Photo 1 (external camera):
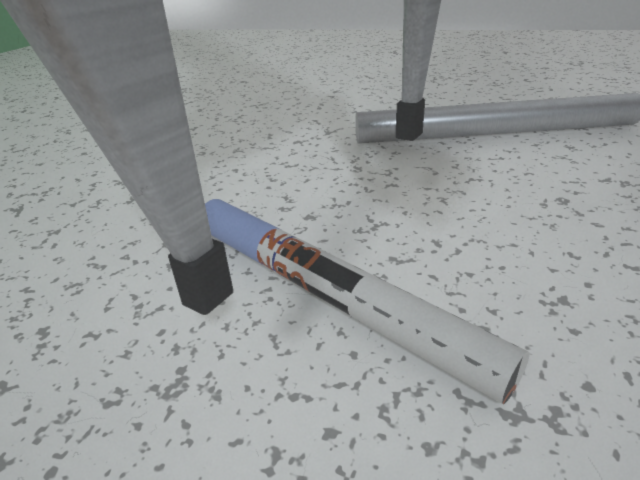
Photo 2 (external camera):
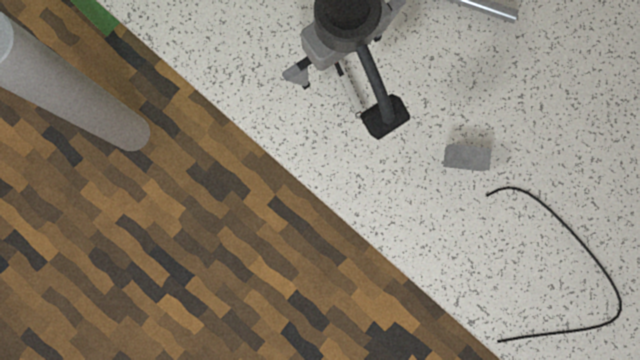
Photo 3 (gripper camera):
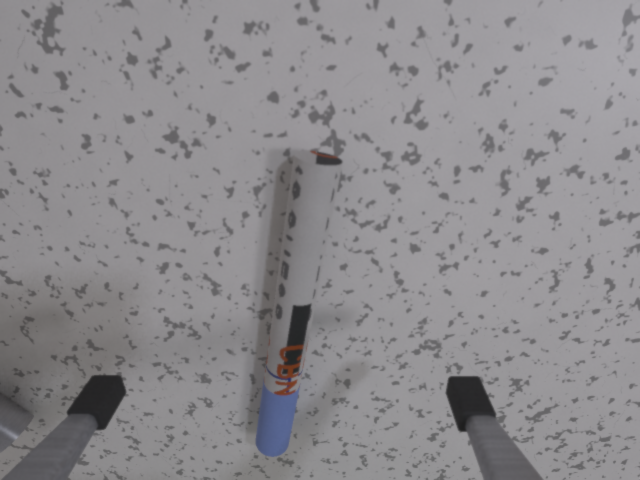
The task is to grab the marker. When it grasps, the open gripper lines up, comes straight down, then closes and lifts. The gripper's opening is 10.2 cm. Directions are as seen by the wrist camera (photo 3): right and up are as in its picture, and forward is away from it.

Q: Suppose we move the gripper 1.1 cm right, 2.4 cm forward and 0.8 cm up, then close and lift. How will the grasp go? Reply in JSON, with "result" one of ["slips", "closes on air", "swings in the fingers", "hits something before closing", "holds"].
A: {"result": "closes on air"}

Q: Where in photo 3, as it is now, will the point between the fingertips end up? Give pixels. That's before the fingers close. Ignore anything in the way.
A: (320, 340)

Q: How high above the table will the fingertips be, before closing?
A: 1.8 cm
